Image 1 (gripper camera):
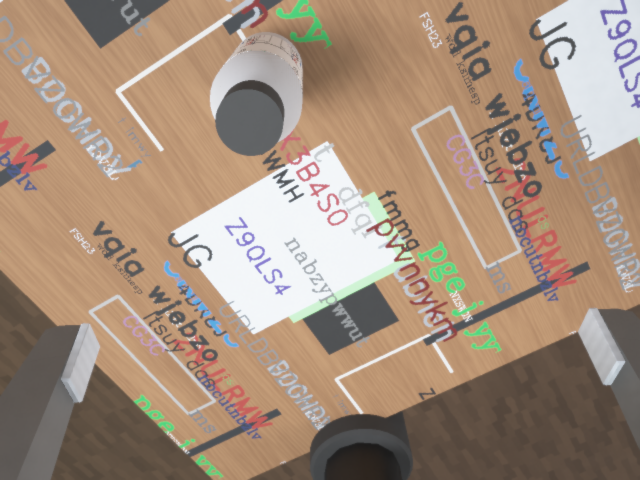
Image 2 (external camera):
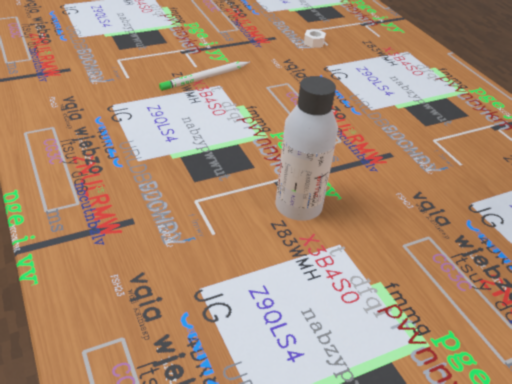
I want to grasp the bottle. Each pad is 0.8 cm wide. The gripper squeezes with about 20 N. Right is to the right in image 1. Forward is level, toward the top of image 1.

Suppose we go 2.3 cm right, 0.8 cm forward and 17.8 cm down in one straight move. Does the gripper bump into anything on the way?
Yes.
